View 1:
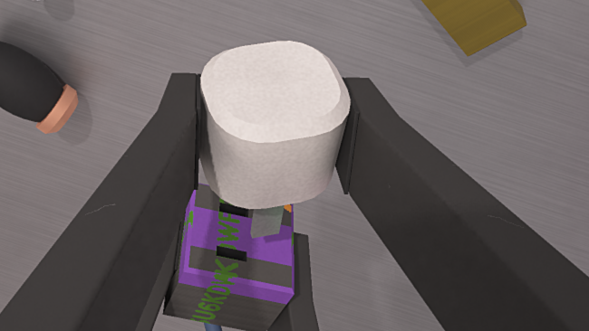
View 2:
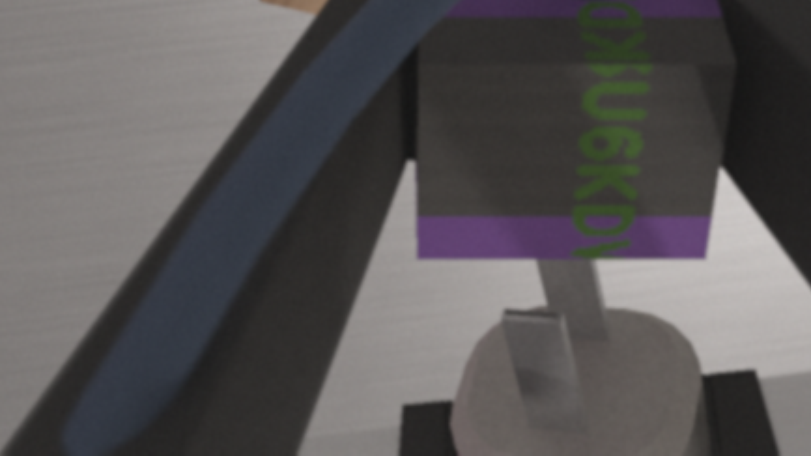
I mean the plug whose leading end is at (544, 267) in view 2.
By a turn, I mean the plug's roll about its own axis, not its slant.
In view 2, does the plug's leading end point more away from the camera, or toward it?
Toward
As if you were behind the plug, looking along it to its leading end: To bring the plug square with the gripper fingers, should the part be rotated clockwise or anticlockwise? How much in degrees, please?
14° clockwise
